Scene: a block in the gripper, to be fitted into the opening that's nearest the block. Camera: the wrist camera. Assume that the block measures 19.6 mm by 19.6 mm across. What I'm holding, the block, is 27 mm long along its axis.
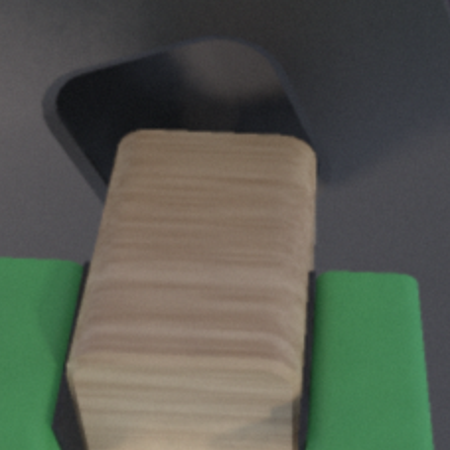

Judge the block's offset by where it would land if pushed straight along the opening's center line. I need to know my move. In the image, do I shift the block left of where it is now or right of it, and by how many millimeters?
Left of it, 3.9 mm
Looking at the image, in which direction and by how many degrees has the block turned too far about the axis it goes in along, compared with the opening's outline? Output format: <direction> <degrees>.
clockwise 21
